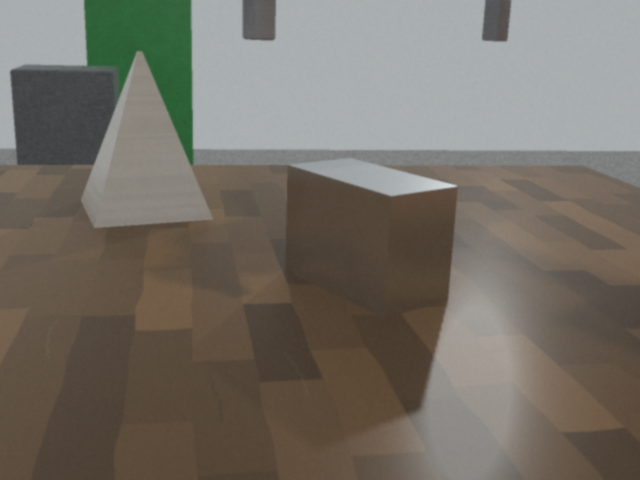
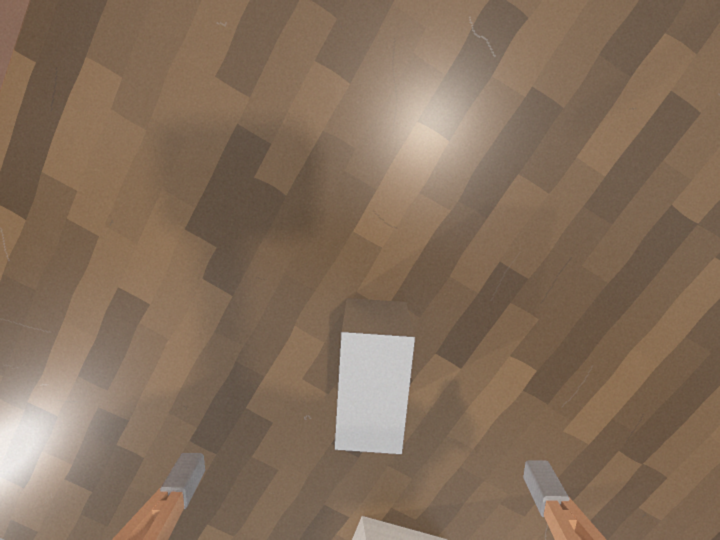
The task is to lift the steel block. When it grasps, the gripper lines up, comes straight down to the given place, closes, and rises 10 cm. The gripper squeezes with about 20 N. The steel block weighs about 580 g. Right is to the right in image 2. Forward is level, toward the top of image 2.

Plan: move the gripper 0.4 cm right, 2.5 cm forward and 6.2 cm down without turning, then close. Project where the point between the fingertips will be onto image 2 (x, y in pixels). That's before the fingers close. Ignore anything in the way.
(374, 320)

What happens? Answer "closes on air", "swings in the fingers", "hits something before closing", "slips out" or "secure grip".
secure grip

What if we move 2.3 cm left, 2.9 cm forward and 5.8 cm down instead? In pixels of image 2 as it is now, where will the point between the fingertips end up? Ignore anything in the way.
(313, 314)

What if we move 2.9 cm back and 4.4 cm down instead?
(364, 447)

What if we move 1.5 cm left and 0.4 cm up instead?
(315, 474)

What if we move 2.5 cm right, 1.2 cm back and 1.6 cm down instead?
(431, 463)
